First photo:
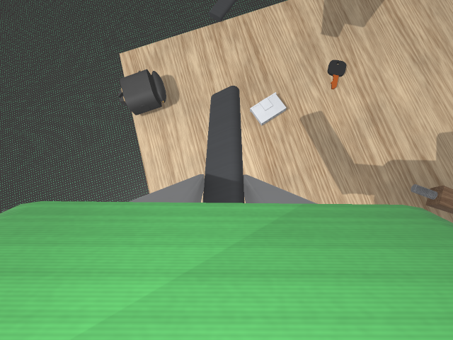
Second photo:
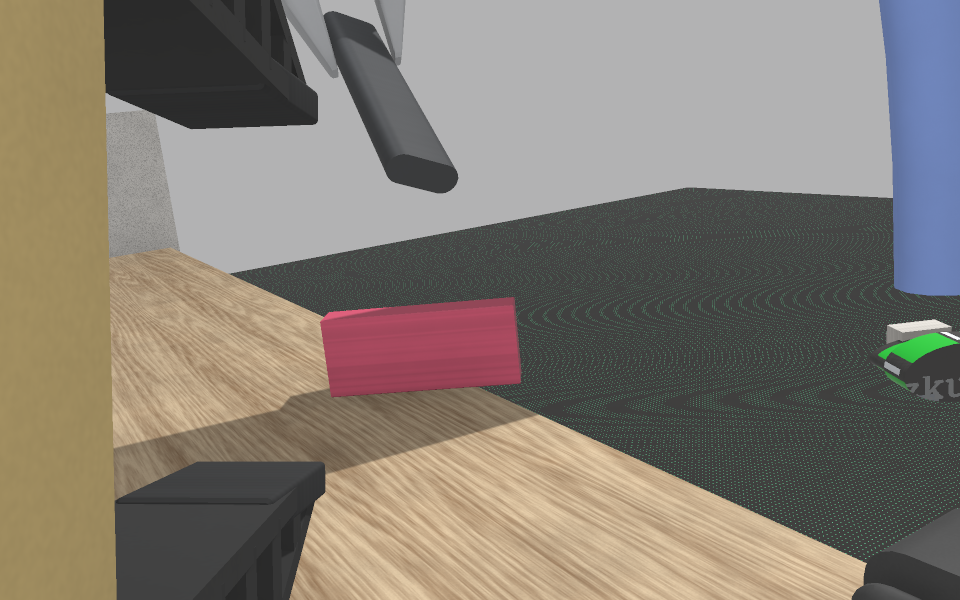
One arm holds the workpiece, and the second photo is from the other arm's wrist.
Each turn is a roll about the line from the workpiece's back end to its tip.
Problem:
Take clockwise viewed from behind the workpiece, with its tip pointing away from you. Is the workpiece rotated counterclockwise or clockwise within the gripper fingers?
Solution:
Counterclockwise
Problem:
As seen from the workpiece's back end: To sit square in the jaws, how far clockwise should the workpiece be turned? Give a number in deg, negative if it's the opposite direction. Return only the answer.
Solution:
29.6
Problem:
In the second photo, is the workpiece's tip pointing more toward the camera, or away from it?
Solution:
Toward
